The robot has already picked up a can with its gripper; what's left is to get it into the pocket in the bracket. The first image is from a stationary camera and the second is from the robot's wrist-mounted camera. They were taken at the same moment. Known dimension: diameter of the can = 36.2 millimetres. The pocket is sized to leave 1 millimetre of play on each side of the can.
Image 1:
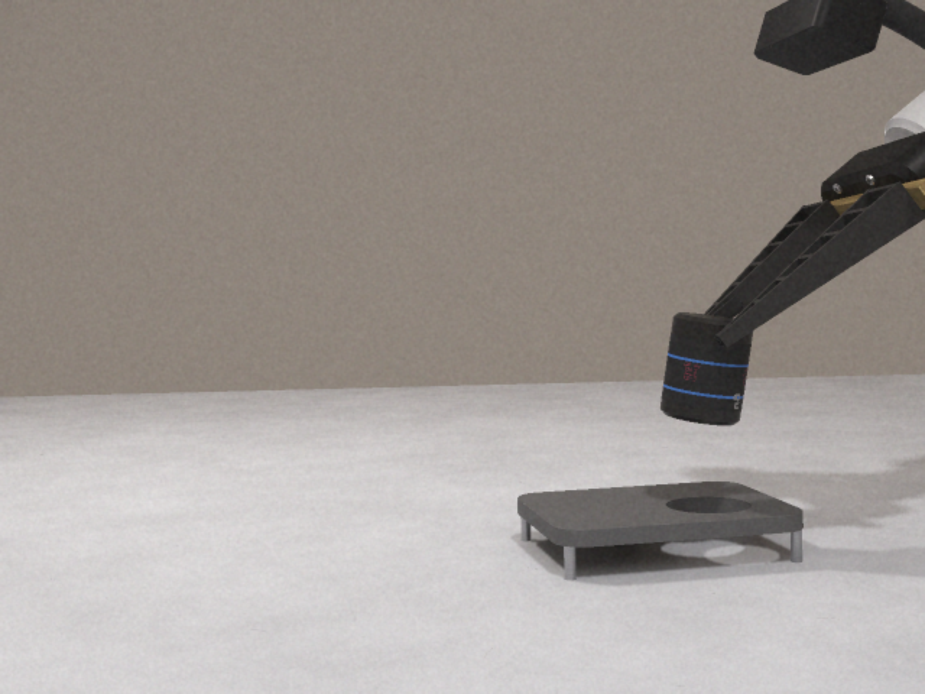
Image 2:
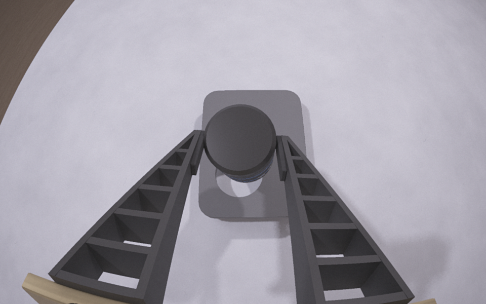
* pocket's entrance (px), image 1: x=708, y=504
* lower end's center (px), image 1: x=699, y=418
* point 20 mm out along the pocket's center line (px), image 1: x=707, y=461
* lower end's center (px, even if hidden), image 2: x=245, y=155
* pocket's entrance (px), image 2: x=238, y=173
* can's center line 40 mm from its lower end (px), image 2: x=240, y=140
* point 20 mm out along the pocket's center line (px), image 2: x=238, y=166
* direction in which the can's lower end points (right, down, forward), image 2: [0.08, 0.18, 0.98]
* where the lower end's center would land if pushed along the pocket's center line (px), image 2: x=246, y=171
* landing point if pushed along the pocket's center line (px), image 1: x=700, y=502

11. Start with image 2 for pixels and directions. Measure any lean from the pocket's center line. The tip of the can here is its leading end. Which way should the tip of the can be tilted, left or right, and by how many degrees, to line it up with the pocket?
Left, 4 degrees

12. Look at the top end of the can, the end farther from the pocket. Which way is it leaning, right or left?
Left

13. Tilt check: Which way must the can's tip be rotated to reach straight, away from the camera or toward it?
The tip must be rotated 8° toward the camera.

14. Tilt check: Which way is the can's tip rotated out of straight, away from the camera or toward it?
The tip is rotated 8° away from the camera.

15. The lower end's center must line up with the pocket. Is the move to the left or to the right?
left

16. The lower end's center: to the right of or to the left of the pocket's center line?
right

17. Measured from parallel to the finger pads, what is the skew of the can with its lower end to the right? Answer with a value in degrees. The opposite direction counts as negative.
6

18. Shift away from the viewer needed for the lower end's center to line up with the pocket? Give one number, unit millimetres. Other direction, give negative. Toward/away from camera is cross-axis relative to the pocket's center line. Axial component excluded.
-1.2
